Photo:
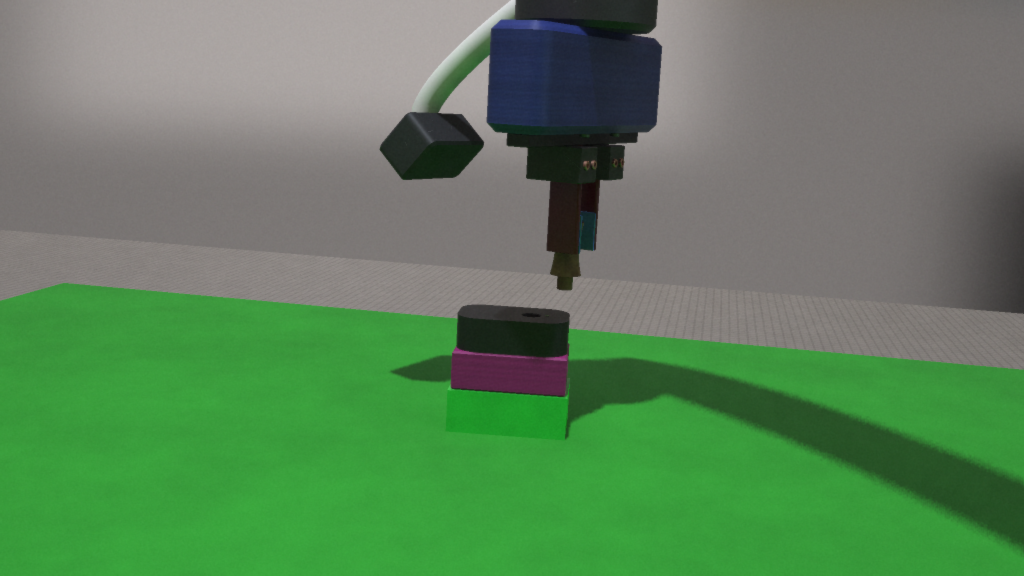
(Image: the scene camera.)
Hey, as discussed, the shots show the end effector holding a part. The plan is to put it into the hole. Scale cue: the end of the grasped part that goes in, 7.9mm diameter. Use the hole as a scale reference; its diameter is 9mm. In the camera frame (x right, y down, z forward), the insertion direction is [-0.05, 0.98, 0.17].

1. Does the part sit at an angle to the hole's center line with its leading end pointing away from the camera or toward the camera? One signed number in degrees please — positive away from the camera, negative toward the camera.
0.0
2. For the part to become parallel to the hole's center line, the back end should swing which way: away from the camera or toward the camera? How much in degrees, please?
0.0°
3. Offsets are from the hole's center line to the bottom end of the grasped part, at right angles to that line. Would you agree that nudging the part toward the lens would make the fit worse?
No
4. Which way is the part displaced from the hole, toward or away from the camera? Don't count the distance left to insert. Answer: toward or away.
away
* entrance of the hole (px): (531, 315)
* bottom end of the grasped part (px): (564, 289)
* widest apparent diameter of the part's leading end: 16 px
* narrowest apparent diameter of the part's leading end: 3 px
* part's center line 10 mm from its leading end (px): (565, 269)
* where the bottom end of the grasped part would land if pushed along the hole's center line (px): (563, 311)
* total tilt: 0.0°
